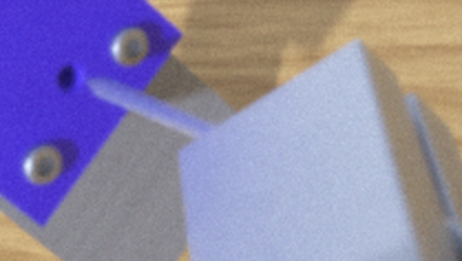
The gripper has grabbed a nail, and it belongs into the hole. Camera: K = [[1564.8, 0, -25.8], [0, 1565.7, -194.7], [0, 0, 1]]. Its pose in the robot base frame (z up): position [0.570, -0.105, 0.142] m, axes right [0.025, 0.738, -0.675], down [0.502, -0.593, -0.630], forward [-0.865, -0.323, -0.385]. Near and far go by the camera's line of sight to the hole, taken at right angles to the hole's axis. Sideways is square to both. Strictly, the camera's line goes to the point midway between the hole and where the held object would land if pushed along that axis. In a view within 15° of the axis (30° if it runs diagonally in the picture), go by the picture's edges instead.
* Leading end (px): [86, 80]
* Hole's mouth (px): [70, 78]
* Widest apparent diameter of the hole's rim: 24 px
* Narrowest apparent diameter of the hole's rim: 20 px
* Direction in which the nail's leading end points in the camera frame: [-0.45, -0.06, 0.89]
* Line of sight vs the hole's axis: 32 degrees
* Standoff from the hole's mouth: 2.8 mm
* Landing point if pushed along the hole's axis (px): [75, 74]
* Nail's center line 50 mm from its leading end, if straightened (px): [372, 238]
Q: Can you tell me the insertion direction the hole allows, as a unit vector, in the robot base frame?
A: [-0.85, -0.53, 0.00]
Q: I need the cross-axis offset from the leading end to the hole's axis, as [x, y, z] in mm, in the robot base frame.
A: [0.4, -0.6, 0.1]
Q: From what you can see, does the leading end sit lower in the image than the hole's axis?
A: No
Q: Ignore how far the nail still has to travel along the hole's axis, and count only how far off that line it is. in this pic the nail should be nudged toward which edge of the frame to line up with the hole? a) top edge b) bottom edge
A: b
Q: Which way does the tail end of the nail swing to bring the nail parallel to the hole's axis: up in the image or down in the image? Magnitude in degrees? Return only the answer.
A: Down, 3 degrees
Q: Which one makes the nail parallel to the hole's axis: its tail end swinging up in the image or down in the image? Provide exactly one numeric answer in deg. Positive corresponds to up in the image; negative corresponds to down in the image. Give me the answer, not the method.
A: -3
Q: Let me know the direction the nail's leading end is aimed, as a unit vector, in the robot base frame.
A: [-0.81, -0.58, 0.00]
